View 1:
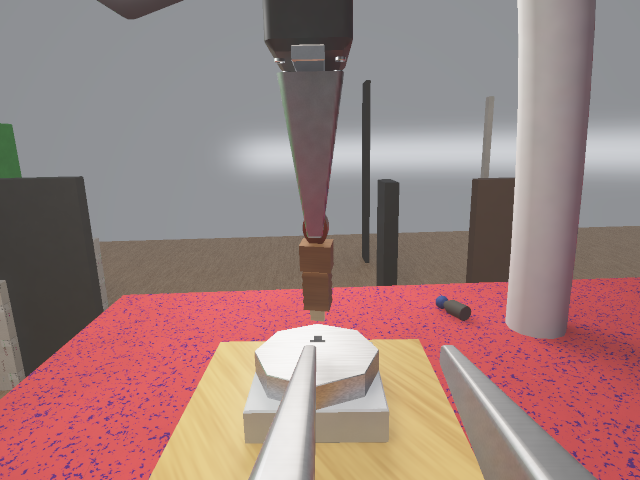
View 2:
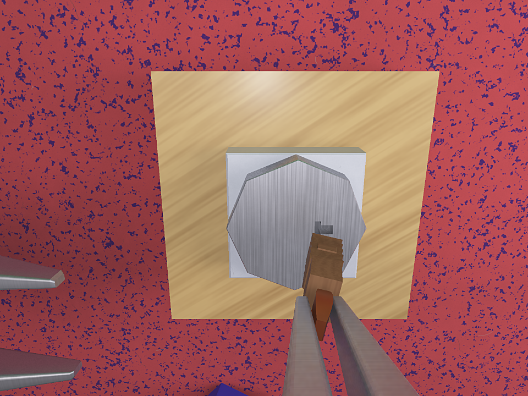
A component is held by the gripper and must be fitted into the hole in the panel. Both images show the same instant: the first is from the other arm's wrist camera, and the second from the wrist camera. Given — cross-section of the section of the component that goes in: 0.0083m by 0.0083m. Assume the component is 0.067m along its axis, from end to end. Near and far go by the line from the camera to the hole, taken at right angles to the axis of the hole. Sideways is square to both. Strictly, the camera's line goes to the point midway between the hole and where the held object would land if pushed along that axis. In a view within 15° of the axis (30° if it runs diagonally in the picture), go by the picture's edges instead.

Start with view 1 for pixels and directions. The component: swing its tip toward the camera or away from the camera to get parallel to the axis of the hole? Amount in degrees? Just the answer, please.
toward, 10°
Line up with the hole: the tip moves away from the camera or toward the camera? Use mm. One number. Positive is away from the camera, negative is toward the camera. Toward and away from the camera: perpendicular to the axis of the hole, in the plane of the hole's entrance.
+2.0
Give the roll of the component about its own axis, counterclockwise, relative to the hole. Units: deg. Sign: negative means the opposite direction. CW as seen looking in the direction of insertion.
-10
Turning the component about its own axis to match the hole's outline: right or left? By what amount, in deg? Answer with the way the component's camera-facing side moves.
right, 10°
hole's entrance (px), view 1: (317, 338)
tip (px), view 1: (318, 317)
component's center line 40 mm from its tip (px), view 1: (316, 256)
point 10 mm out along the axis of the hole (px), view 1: (317, 323)
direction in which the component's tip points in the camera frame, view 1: [0.02, 0.92, 0.39]
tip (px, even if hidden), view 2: (324, 243)
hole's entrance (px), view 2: (323, 229)
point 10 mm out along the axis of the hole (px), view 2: (326, 237)
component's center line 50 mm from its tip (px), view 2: (320, 301)
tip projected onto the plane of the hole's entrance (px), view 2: (319, 231)
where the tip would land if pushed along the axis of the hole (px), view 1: (319, 340)
